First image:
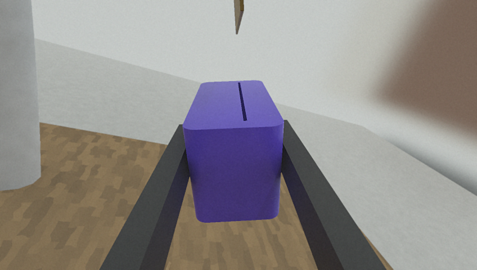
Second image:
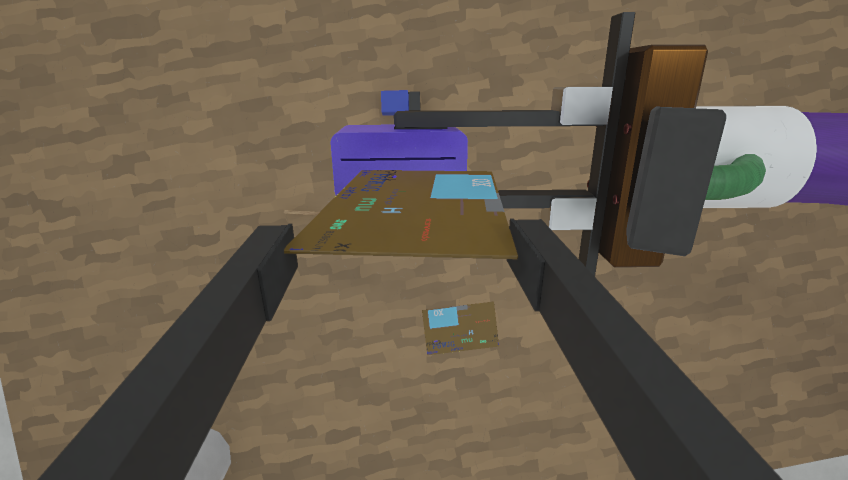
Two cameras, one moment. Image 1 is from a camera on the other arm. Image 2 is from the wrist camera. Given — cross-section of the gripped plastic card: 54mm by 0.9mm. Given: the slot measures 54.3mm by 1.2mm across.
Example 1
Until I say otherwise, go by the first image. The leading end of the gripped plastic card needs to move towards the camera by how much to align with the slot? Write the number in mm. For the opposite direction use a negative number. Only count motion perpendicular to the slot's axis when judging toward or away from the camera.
-11
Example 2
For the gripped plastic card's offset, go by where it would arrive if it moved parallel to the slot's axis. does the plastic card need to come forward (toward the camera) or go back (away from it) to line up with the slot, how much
back, 11 mm
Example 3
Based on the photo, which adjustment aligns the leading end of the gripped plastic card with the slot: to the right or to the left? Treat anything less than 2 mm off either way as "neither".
neither
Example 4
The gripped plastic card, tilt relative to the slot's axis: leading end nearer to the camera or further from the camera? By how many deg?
8° nearer
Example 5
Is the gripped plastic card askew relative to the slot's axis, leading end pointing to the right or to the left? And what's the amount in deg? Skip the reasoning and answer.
2° right
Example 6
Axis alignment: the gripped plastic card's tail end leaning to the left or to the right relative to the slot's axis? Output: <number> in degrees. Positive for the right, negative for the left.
-2
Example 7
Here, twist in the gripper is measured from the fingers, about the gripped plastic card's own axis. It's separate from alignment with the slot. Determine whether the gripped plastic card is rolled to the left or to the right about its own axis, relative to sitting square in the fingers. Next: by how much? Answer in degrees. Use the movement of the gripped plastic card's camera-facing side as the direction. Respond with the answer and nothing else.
0°
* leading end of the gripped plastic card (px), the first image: [238, 26]
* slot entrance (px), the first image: [241, 97]
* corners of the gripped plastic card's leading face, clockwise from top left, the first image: [240, 12], [243, 12], [237, 34], [235, 34]
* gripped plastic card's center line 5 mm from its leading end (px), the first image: [237, 9]
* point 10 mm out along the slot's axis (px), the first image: [240, 73]
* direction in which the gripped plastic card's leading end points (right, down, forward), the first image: [0.06, 0.95, 0.32]
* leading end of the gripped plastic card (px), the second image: [426, 171]
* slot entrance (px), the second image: [398, 159]
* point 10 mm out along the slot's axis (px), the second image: [398, 162]
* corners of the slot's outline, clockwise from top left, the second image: [343, 158], [453, 157], [453, 159], [343, 161]
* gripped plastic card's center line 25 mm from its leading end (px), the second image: [421, 186]
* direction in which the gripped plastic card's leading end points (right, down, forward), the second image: [0.07, -0.39, 0.92]
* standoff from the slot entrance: 27 mm
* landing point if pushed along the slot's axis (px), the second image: [422, 160]
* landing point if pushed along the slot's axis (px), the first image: [240, 105]
